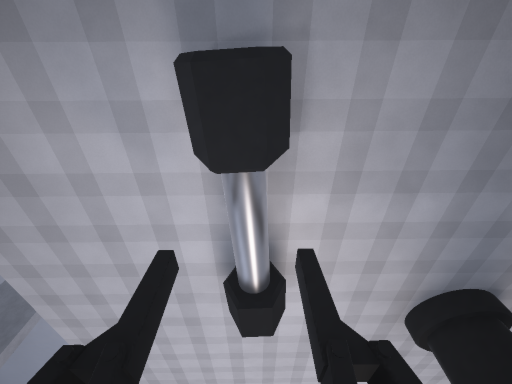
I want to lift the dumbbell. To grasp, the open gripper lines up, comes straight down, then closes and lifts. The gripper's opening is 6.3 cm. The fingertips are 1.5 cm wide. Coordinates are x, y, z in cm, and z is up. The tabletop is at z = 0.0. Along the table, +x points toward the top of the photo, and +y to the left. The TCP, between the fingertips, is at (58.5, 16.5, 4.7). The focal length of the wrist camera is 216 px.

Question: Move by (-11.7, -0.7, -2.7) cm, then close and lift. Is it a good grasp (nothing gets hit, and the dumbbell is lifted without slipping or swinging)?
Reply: No.

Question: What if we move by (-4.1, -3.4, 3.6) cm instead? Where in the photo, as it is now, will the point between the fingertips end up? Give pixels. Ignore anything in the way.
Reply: (304, 374)

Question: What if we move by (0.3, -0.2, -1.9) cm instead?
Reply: (242, 229)
